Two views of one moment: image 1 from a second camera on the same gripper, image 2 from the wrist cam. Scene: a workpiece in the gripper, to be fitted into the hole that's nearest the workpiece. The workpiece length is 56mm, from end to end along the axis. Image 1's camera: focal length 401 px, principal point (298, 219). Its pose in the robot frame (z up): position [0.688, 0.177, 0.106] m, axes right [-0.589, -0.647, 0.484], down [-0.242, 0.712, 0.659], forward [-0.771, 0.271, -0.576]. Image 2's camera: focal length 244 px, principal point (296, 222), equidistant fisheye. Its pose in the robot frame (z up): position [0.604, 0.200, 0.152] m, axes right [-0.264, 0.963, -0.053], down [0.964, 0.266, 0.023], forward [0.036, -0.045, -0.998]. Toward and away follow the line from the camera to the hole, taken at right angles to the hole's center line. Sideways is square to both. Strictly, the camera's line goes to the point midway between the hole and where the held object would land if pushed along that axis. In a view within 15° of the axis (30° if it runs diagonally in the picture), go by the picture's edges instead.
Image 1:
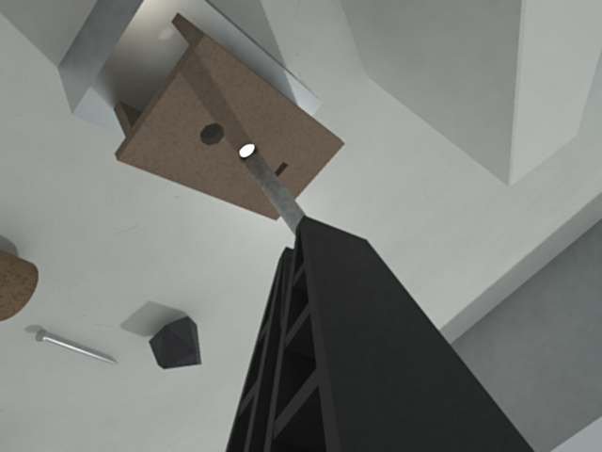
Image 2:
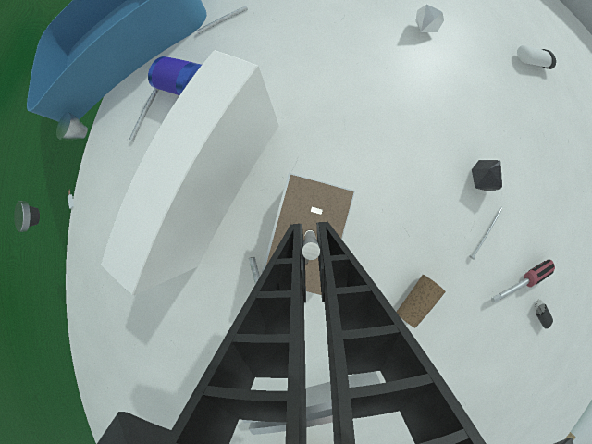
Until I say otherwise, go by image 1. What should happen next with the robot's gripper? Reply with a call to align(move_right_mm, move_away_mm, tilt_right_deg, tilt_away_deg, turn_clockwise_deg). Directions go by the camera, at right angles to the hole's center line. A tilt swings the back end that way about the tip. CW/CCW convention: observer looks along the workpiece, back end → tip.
align(0.1, -0.1, 0, 0, 0)
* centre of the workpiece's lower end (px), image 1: (253, 161)
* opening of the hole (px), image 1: (249, 154)
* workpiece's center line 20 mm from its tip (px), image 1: (287, 207)
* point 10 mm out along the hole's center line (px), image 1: (264, 175)
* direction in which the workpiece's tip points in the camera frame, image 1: [-0.48, -0.66, 0.58]
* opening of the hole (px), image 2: (309, 235)
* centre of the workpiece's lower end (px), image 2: (310, 235)
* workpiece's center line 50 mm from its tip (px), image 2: (311, 248)
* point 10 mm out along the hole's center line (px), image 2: (310, 237)
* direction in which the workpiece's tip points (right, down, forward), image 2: [0.05, -0.02, 1.00]
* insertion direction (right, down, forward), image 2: [0.05, -0.02, 1.00]
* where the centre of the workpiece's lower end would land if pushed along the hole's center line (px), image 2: (310, 235)
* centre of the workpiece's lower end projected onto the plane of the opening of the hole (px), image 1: (249, 154)
